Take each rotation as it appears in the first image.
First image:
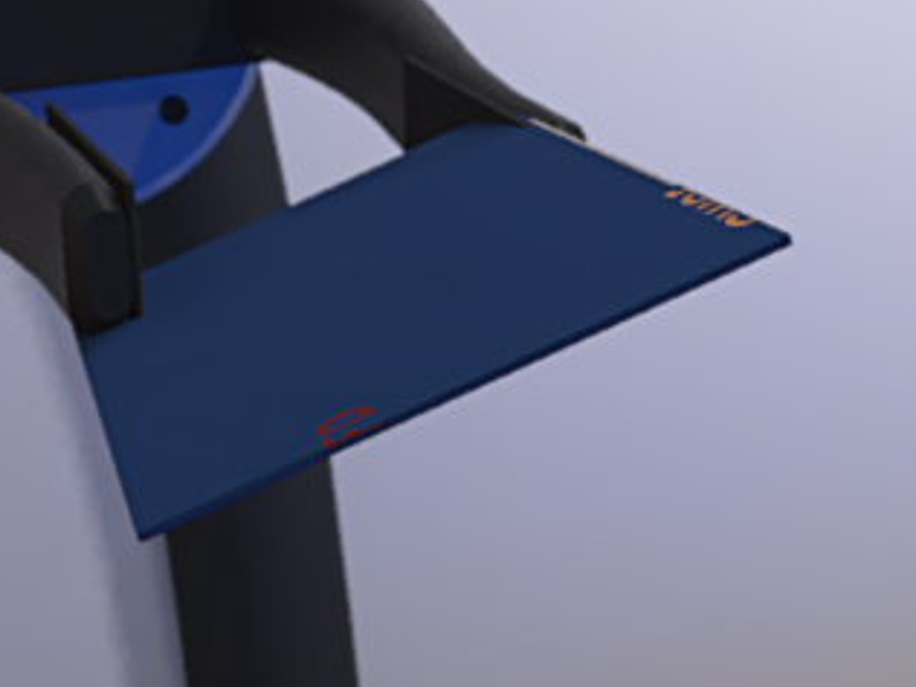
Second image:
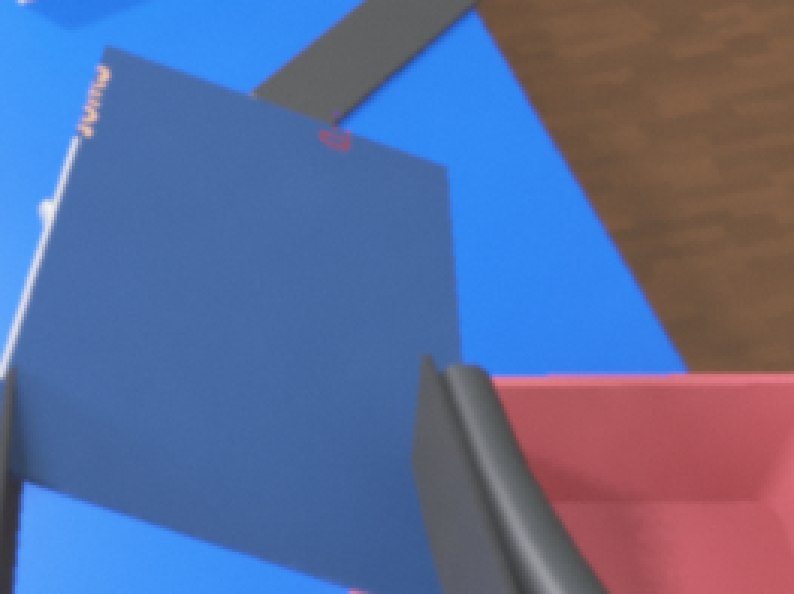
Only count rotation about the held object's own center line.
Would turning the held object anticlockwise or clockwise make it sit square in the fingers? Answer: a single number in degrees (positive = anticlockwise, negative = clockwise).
-18
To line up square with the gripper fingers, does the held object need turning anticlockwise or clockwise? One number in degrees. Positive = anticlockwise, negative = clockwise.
-18
